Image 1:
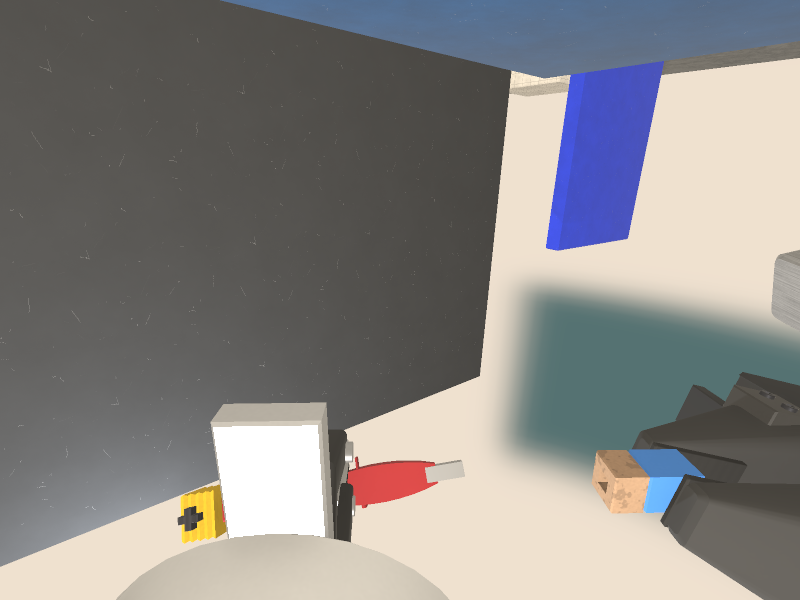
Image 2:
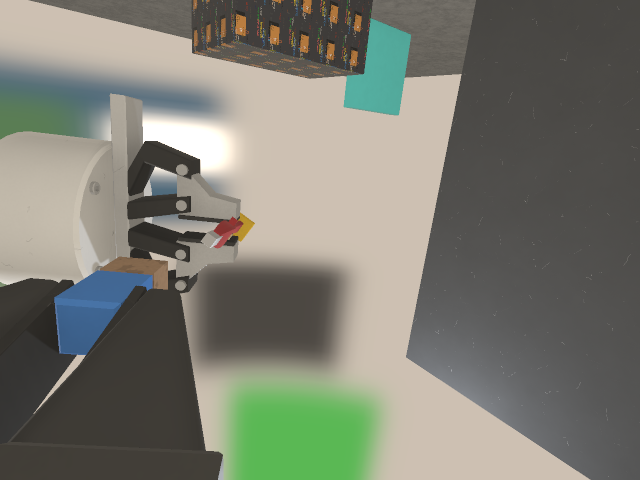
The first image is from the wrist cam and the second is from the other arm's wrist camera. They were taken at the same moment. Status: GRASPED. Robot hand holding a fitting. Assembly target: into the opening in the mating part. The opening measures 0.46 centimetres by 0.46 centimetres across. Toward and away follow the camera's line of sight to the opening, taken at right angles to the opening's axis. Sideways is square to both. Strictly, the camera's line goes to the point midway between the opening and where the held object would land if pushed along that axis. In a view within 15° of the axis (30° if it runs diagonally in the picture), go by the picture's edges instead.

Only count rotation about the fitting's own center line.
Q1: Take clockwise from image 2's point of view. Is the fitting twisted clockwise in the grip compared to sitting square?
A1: yes
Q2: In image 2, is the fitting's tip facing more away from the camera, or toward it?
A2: toward
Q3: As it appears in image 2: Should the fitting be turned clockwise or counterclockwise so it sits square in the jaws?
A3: counterclockwise
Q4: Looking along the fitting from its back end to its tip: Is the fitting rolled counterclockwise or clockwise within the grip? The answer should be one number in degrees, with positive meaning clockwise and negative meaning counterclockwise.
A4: -31
